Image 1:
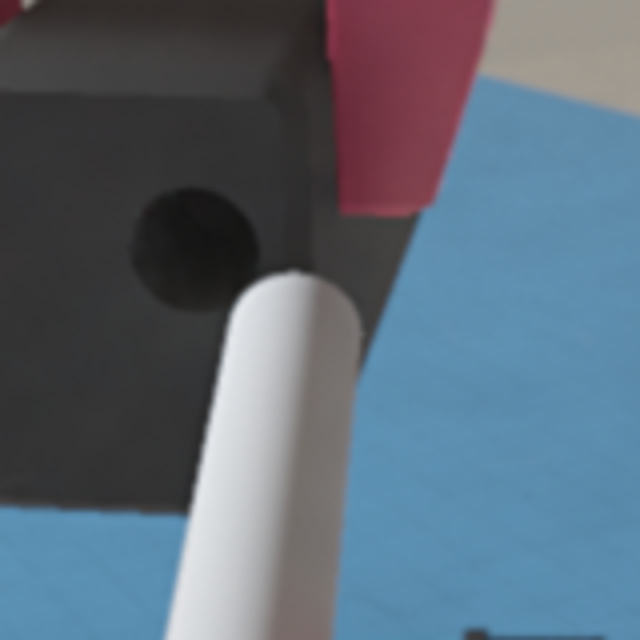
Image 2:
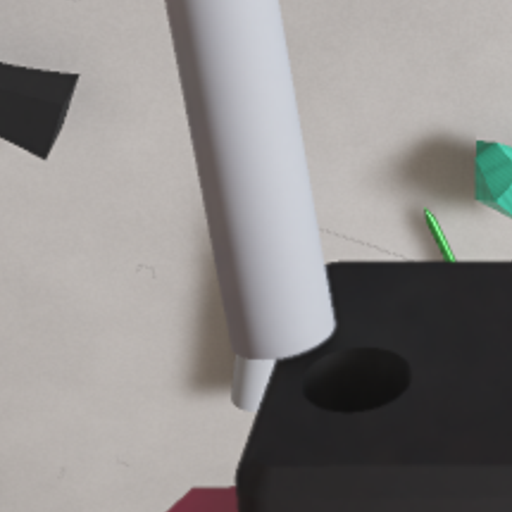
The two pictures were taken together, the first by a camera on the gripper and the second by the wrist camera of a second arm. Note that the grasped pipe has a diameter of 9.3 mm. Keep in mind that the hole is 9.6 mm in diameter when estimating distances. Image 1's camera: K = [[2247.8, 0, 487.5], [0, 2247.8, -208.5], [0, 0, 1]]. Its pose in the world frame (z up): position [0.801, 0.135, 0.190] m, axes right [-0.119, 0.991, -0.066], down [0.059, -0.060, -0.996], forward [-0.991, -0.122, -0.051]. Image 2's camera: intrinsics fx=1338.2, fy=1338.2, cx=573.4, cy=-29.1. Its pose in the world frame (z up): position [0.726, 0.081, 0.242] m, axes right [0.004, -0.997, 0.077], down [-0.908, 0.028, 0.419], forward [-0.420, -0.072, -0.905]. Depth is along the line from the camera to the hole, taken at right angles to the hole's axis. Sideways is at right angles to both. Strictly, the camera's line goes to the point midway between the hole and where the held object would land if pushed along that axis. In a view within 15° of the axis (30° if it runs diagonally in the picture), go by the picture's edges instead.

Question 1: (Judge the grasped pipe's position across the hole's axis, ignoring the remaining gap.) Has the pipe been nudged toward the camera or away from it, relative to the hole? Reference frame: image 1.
Away from it
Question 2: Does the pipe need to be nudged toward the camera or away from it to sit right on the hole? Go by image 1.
Toward it
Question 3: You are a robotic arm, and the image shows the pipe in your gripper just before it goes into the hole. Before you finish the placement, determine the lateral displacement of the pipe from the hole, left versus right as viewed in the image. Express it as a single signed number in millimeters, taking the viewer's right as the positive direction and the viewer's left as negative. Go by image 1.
+9.3 mm
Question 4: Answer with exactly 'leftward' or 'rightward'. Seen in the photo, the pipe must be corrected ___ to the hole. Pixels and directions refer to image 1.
leftward
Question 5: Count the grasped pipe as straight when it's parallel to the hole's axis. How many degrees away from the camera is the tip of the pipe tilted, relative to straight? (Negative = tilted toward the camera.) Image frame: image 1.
-2°
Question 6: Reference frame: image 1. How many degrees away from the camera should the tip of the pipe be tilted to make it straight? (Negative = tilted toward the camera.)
2°
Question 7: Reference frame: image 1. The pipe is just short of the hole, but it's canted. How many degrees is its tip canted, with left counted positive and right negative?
+8°
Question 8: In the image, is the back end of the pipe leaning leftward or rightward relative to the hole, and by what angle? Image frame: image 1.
Rightward, 8°
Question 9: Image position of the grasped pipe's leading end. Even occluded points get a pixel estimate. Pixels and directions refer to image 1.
(296, 333)
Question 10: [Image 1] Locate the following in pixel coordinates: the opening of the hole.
(194, 250)
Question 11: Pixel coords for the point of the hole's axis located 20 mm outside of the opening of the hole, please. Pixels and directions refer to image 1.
(118, 370)
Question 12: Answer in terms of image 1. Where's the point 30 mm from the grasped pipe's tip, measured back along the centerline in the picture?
(257, 591)
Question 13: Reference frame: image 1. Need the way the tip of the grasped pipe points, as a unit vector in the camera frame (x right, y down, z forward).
[-0.01, -0.27, 0.96]
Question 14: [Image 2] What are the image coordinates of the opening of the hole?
(356, 378)
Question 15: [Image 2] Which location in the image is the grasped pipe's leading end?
(283, 334)
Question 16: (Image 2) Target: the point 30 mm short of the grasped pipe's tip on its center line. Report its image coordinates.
(225, 16)
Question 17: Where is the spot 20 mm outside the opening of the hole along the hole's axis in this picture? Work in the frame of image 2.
(343, 170)
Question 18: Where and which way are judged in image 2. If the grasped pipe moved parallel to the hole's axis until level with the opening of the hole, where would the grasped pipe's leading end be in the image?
(283, 342)
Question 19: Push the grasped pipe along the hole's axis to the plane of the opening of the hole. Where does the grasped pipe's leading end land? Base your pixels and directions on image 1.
(298, 328)
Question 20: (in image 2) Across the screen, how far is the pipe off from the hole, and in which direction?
6.1 mm to the left
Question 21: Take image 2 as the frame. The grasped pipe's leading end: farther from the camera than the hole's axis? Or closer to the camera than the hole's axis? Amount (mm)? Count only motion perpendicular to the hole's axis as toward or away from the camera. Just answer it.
farther, 7.1 mm
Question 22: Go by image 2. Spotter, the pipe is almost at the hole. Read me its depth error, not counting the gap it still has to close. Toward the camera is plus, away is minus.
-7.1 mm
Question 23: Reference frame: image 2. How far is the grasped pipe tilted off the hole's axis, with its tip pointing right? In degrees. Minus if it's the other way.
+5
